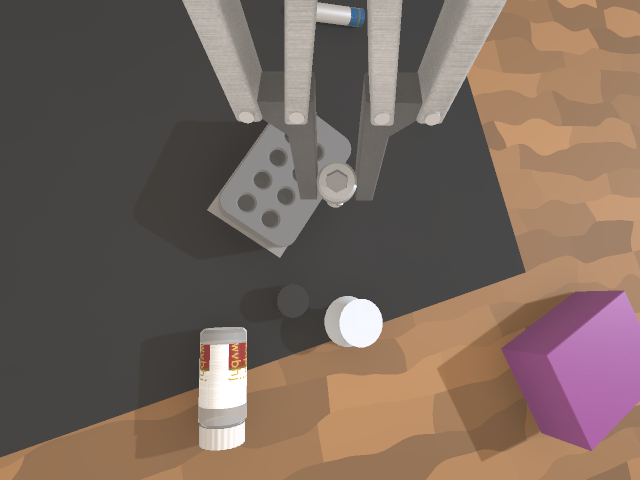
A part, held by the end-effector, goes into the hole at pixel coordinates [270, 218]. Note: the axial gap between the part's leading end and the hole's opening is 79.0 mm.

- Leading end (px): [335, 197]
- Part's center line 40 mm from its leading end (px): [336, 183]
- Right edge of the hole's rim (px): [278, 219]
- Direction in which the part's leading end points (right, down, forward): [0.01, 0.05, 1.00]
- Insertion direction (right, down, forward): [-0.27, 0.04, 0.96]
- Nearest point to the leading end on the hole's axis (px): [293, 206]
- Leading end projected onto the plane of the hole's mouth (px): [300, 212]
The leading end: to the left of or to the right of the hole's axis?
Right
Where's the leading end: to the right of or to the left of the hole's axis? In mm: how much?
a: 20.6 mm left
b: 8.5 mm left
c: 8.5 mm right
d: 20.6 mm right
d
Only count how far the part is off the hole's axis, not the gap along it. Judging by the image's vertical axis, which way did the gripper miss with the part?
Up
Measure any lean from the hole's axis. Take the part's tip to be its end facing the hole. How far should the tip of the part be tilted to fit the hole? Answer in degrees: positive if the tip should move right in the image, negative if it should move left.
-16.5°
